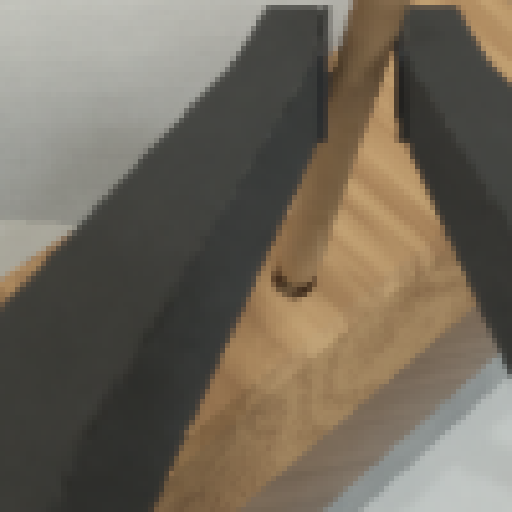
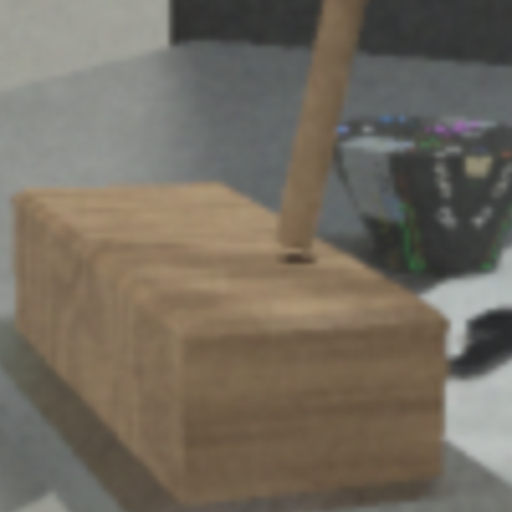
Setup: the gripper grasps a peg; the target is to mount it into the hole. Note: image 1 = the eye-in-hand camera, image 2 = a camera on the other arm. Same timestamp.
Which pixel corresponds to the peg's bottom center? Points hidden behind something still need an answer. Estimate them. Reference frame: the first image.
x=297, y=265

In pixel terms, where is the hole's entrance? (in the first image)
x=294, y=278

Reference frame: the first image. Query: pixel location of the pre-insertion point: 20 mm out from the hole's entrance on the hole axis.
x=289, y=185

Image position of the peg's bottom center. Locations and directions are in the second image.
x=293, y=246

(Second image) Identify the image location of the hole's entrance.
x=297, y=259

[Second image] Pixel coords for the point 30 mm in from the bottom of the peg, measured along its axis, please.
x=338, y=31

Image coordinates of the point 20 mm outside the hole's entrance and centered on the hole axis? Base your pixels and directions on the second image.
x=300, y=115

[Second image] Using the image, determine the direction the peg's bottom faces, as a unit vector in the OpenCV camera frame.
[-0.23, 0.95, 0.22]

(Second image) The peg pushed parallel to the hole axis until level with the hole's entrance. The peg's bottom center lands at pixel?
x=292, y=257

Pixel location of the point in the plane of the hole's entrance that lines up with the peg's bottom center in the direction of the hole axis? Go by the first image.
x=298, y=272

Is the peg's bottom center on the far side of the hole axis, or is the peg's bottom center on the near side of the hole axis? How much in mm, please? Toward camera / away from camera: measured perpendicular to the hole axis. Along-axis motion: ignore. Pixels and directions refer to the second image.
far side, 1 mm

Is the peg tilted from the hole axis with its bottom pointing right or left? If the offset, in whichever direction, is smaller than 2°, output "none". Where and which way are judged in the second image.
left

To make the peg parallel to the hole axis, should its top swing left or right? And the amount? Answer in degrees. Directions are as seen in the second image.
left, 11°

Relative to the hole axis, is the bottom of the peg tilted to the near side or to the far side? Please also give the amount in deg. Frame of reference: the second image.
near side, 6°

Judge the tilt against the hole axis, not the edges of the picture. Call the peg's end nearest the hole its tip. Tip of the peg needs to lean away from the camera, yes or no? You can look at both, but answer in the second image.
Yes

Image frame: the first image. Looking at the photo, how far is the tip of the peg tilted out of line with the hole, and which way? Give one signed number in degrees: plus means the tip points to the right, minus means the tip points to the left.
-9°

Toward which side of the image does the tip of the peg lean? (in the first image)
Left
